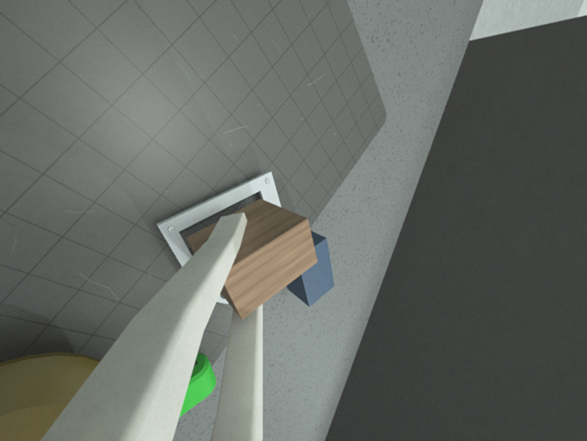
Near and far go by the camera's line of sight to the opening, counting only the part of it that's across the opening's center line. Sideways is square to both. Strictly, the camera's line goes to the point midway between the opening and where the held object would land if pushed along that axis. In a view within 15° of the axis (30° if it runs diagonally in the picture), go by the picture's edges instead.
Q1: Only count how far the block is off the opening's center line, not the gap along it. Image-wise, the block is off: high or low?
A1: Low
